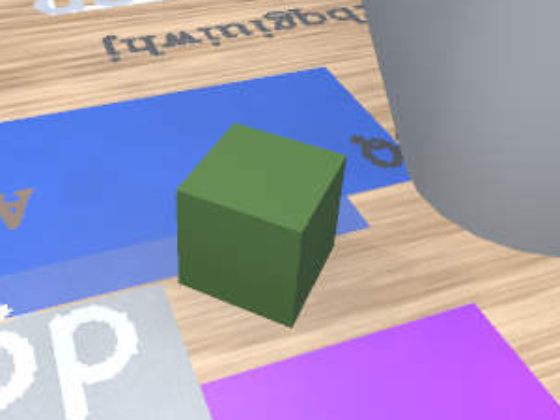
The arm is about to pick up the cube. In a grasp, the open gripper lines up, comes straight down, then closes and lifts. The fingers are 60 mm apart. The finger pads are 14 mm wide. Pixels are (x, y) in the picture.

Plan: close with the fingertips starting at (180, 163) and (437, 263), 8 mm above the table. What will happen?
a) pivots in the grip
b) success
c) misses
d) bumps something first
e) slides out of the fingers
b
